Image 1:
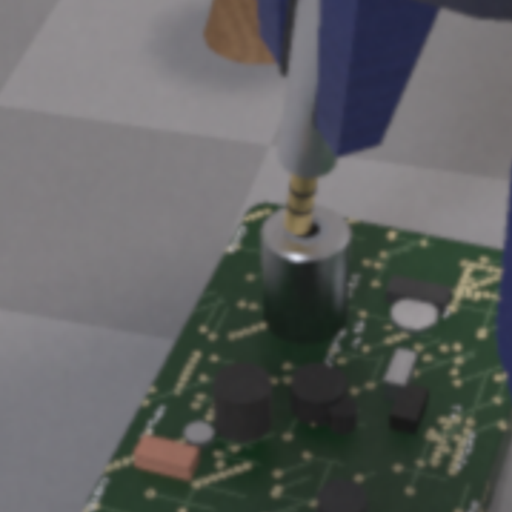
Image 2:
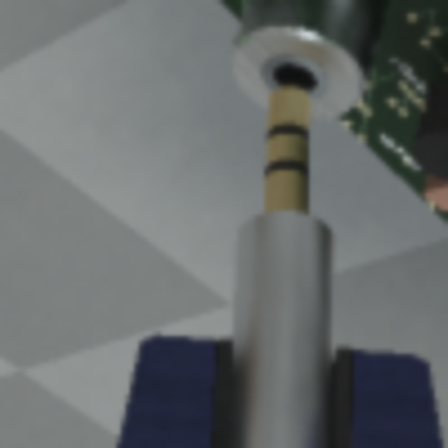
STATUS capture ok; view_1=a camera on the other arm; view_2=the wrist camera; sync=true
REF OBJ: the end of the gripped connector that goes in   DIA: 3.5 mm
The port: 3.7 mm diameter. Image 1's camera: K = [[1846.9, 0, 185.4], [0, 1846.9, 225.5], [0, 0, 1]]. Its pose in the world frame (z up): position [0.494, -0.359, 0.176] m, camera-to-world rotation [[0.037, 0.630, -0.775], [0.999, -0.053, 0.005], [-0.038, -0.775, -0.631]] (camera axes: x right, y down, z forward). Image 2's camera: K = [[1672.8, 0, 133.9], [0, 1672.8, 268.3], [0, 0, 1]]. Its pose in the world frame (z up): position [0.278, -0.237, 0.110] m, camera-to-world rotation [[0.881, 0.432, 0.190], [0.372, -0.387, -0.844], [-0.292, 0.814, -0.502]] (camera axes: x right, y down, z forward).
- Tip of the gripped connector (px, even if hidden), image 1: [296, 226]
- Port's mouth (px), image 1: [306, 229]
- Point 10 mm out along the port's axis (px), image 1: [306, 168]
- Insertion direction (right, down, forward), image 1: [0.04, 0.77, 0.63]
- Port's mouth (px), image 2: [295, 78]
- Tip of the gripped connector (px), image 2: [289, 95]
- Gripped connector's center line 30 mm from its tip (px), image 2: [278, 420]
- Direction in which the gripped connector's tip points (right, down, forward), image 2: [0.07, -0.85, 0.52]
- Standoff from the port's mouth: 0.9 mm
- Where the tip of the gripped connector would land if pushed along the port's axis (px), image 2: [292, 87]
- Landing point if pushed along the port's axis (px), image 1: [296, 231]
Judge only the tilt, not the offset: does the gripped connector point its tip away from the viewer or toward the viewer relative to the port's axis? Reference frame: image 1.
Away
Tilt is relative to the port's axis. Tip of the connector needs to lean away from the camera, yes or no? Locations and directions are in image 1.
No
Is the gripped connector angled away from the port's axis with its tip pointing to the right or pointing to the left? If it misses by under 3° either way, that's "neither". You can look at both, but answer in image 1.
Left
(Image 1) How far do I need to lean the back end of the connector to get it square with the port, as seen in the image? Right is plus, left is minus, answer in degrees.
-6°
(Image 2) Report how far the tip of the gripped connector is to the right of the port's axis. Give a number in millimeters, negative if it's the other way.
0.0
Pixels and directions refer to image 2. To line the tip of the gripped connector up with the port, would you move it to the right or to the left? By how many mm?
0.0 mm
